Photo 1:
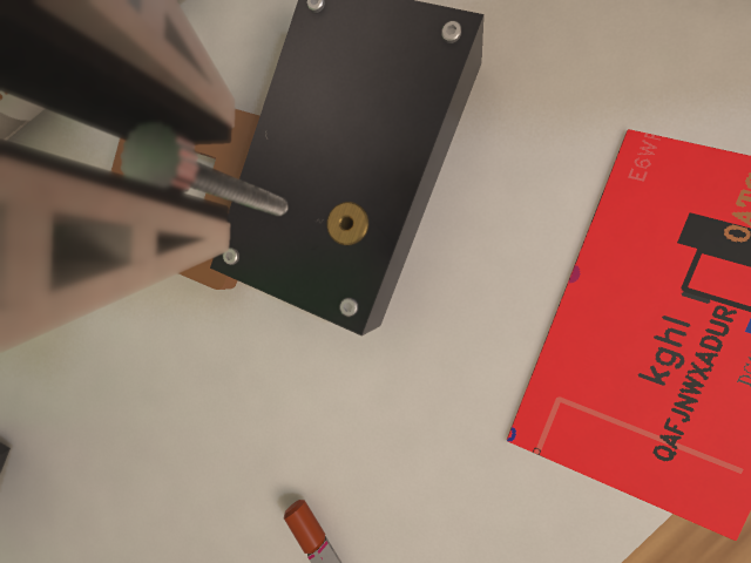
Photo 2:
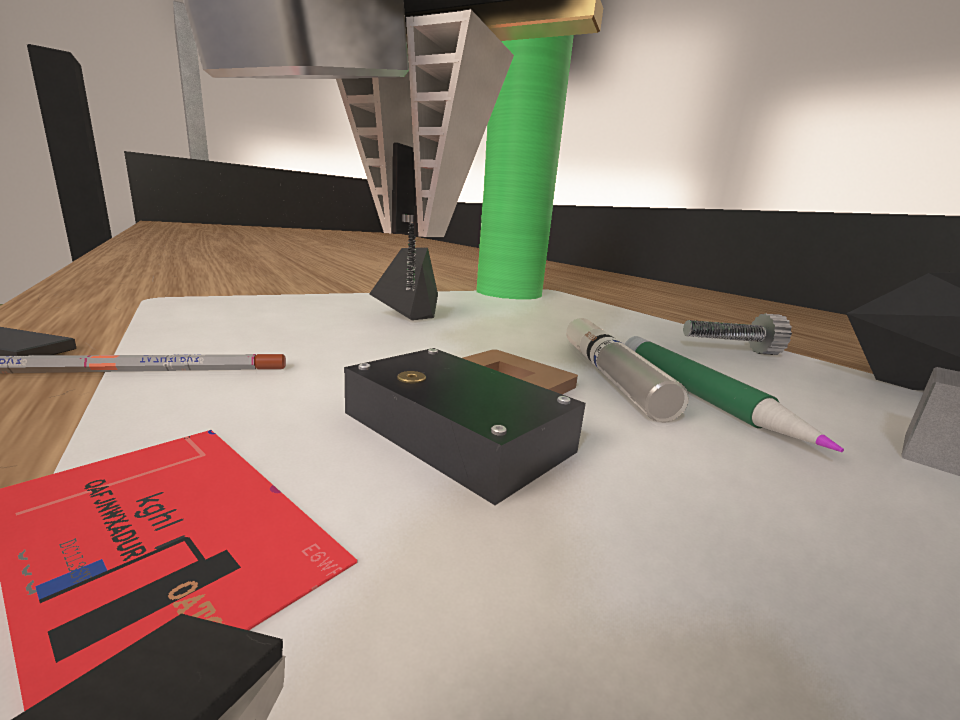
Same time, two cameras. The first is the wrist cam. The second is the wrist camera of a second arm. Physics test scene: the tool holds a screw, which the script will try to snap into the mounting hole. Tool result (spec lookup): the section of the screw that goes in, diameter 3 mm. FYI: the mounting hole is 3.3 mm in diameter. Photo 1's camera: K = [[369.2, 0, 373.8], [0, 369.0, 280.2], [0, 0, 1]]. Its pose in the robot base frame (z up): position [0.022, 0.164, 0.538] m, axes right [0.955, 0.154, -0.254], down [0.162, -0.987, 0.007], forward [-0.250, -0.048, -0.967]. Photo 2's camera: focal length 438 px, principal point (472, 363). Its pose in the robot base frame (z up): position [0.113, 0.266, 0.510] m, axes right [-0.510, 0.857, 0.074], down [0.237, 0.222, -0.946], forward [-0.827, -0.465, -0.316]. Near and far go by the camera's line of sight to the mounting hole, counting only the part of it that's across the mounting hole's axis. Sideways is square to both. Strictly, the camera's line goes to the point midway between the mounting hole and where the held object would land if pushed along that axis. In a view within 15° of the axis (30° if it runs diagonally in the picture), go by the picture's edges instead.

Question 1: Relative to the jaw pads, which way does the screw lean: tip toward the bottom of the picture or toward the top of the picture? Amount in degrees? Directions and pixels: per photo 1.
0°
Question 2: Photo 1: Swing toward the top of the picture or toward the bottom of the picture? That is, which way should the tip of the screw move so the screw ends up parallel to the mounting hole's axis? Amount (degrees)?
0°
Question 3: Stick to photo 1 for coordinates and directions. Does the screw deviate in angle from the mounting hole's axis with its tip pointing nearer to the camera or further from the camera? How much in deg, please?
0°
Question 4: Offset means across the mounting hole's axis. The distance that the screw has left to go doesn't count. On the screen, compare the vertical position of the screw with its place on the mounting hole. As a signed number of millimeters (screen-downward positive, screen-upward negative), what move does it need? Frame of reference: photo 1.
-1.9 mm
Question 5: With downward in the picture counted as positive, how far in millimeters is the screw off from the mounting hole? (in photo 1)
+1.9 mm
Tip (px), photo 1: (279, 206)
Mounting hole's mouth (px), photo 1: (346, 223)
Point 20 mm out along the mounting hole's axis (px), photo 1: (312, 208)
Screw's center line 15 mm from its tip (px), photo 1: (218, 183)
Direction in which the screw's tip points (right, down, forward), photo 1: [0.25, -0.01, 0.97]
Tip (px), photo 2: (410, 289)
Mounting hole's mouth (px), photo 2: (411, 375)
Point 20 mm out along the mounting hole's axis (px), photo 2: (413, 322)
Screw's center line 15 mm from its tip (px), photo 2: (411, 245)
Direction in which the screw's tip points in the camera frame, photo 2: [-0.07, 0.95, 0.32]
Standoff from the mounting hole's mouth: 31.5 mm
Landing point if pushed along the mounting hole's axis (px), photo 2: (408, 374)
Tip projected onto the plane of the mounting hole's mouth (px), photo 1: (344, 230)
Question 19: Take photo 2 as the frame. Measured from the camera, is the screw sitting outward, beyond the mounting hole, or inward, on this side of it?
Outward
